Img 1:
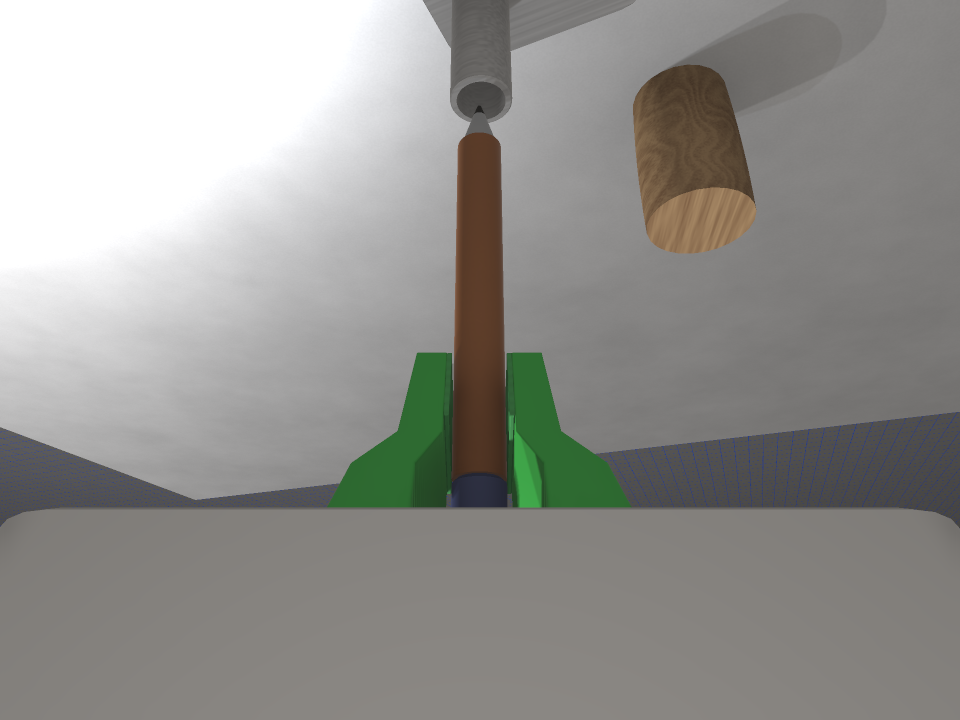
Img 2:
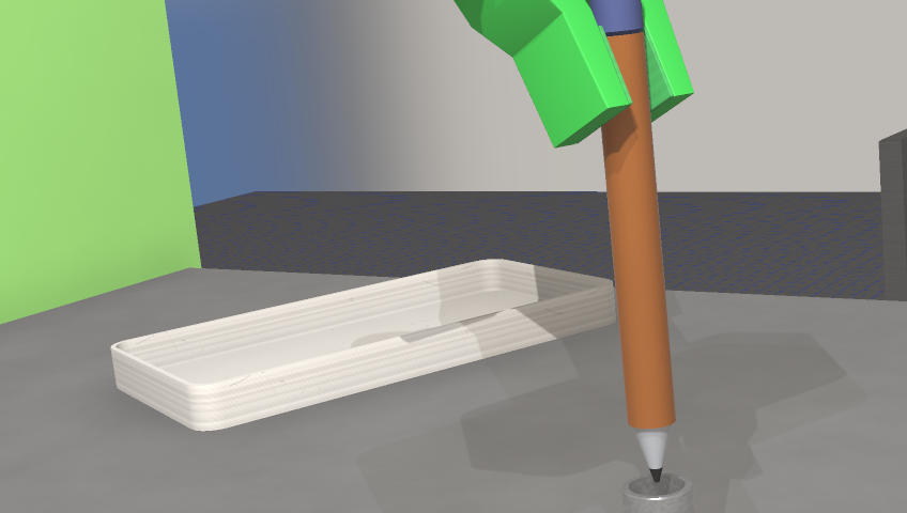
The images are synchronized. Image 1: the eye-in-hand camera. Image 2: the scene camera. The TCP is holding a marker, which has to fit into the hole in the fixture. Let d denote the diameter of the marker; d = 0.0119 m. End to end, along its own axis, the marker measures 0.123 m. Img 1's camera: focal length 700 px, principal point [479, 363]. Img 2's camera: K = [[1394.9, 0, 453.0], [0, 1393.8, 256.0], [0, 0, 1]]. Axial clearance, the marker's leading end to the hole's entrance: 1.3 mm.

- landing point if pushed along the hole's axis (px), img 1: [479, 103]
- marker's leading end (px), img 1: [479, 107]
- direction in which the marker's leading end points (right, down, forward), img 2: [0.11, 0.98, 0.18]
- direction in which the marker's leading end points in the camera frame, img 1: [0.00, -0.89, 0.45]

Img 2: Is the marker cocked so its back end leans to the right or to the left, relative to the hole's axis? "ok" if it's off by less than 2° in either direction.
ok
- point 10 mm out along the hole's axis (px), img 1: [481, 127]
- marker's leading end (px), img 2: [657, 481]

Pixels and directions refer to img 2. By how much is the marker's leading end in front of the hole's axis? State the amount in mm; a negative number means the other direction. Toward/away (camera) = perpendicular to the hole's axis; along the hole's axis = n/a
1.0

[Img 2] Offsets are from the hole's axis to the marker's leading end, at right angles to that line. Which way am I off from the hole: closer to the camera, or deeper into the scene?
Closer to the camera.
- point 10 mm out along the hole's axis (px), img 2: [653, 447]
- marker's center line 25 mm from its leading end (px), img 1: [479, 174]
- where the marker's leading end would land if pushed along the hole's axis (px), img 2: [657, 486]

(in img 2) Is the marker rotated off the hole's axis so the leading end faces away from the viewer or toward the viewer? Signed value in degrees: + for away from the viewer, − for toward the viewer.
0
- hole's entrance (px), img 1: [481, 101]
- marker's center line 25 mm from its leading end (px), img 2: [648, 384]
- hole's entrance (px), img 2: [656, 485]

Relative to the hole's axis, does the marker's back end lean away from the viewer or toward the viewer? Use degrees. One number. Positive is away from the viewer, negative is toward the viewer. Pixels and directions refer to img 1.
-1
